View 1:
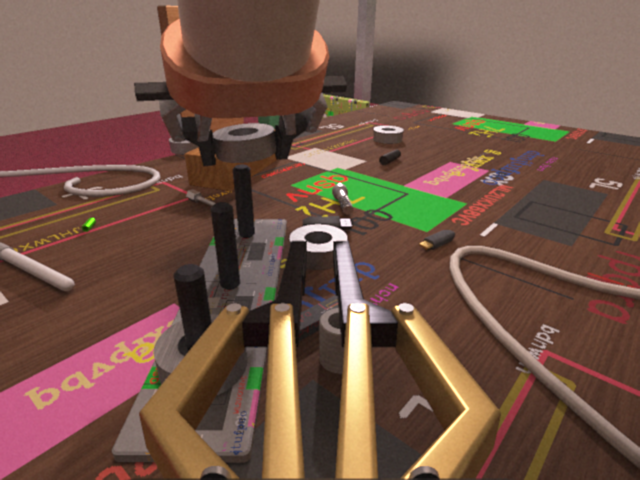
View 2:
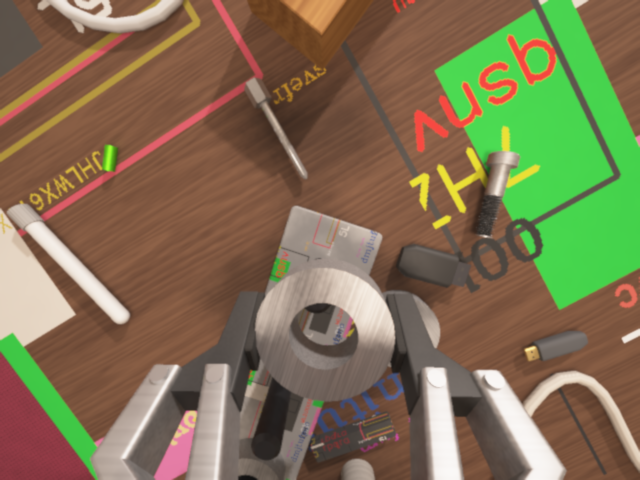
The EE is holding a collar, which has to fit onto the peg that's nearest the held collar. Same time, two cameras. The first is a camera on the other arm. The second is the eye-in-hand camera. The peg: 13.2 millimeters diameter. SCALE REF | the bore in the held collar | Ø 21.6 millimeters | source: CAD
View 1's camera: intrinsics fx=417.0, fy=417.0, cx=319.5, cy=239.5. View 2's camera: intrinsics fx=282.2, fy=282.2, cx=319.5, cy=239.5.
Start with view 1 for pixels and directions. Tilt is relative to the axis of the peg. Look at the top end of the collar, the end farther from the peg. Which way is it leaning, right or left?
Left
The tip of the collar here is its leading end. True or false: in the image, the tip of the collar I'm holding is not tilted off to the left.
True
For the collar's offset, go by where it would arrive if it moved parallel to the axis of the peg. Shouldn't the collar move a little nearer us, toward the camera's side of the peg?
No
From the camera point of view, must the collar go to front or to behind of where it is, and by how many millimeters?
To behind, 2 mm
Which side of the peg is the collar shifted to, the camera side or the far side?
The camera side, 2 mm.
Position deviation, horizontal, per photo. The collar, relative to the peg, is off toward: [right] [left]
Right
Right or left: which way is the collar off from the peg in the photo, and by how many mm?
Right, 5 mm
